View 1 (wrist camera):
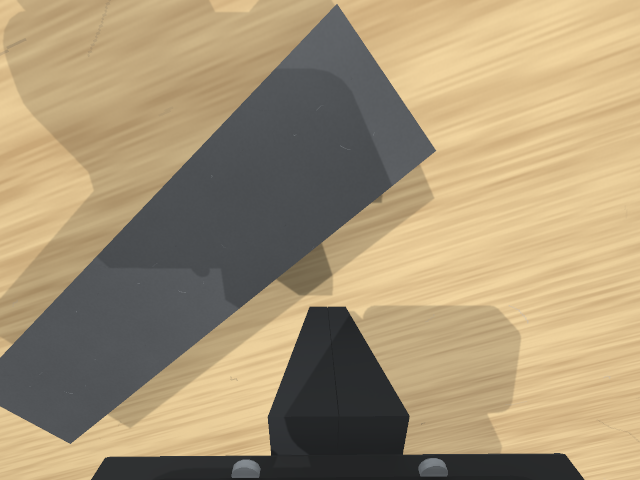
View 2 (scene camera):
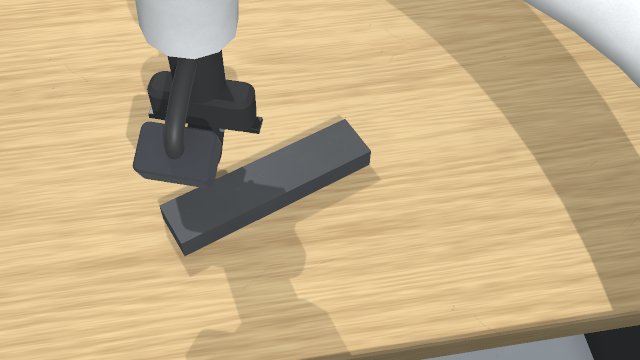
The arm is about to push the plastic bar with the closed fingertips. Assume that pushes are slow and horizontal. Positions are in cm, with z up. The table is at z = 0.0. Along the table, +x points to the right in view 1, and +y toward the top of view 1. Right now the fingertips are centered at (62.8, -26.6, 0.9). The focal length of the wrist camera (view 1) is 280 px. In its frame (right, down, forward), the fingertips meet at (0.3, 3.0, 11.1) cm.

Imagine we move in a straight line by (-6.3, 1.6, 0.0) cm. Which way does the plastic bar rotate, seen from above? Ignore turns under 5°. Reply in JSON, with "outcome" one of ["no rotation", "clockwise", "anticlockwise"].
{"outcome": "no rotation"}
